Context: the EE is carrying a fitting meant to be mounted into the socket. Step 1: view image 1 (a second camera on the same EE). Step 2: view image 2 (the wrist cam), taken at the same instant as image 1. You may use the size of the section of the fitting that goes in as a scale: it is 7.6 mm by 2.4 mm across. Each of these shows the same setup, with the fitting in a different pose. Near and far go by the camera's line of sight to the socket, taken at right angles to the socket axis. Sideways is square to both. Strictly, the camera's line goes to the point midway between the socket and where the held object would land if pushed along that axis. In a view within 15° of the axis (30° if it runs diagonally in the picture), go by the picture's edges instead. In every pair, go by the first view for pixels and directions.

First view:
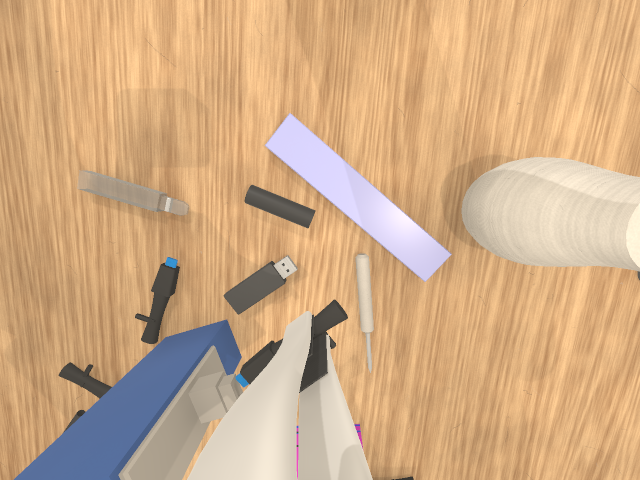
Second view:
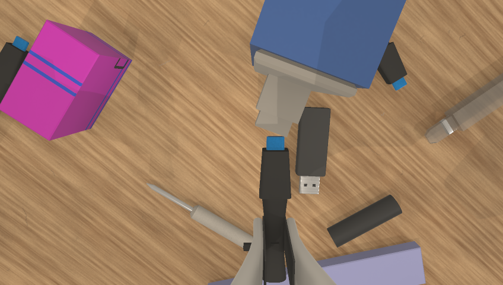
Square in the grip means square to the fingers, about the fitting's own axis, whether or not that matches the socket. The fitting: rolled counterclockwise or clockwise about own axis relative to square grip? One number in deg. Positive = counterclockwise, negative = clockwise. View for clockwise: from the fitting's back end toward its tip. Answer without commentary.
0.0
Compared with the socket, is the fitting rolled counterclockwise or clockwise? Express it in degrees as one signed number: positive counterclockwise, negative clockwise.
0.0
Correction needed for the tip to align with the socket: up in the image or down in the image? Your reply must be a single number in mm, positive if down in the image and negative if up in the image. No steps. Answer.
3.4
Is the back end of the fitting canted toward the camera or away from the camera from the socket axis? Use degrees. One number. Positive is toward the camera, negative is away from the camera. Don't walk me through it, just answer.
9.5
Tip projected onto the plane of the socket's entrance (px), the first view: [236, 382]

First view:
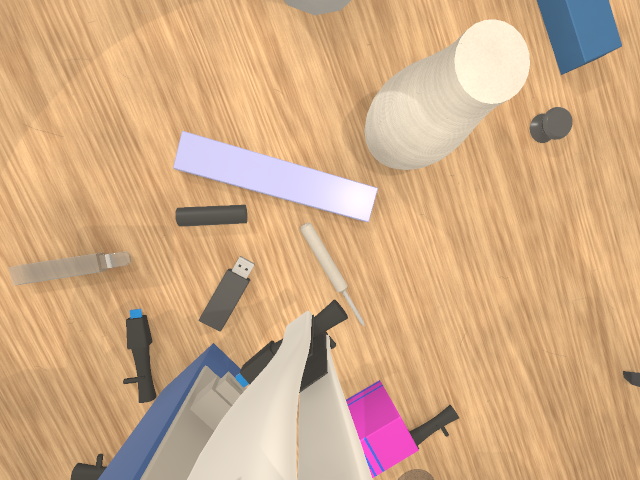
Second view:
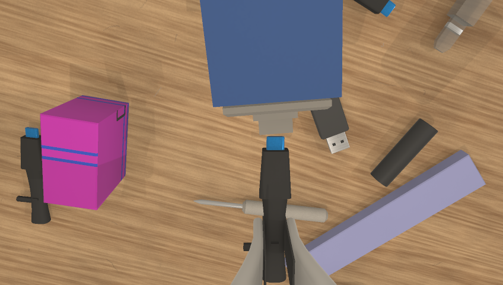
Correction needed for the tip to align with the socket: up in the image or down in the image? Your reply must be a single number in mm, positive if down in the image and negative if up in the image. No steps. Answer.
-0.3
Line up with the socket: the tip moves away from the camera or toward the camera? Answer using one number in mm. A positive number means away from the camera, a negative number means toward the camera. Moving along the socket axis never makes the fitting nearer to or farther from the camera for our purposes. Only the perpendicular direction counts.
0.3
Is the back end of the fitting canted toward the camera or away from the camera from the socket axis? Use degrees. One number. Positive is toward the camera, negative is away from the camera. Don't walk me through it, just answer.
6.5
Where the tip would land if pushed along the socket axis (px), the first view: [236, 385]

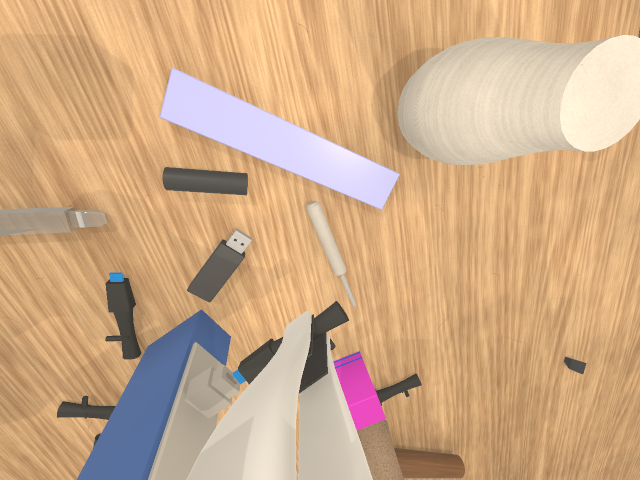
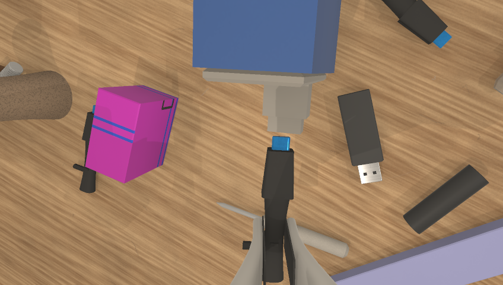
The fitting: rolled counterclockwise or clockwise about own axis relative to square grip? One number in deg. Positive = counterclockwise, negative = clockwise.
0.0
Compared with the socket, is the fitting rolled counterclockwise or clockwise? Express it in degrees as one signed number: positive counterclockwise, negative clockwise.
-15.4
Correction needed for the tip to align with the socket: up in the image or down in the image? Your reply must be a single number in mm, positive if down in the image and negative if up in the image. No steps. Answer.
-1.5
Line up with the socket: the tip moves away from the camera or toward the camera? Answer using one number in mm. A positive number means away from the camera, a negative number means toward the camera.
-0.4
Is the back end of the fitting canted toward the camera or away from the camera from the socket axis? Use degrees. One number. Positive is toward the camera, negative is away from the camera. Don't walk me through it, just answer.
0.6
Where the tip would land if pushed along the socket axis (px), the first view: [233, 380]
